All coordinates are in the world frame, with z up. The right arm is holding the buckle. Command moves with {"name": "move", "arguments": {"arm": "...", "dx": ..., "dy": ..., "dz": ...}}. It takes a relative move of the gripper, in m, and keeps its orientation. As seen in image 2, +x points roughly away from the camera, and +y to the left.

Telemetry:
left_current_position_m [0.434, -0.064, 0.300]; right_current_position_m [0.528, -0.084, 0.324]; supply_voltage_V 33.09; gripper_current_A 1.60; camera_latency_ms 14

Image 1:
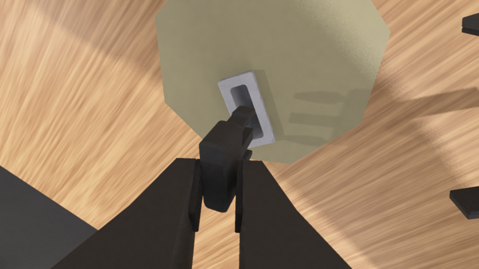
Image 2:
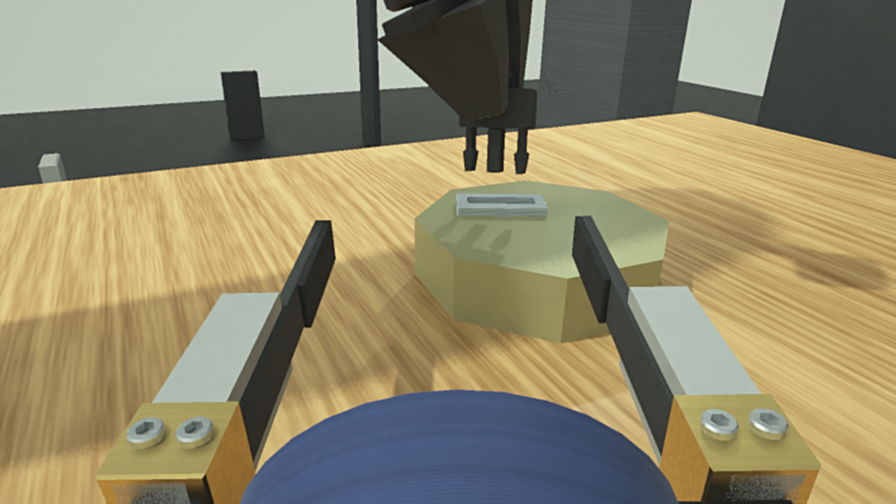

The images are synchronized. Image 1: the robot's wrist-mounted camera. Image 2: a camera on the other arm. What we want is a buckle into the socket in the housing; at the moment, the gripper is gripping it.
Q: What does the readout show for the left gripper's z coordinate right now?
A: 0.300

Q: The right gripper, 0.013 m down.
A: {"name": "move", "arguments": {"arm": "right", "dx": 0.000, "dy": 0.000, "dz": -0.013}}

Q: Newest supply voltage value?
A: 33.09 V
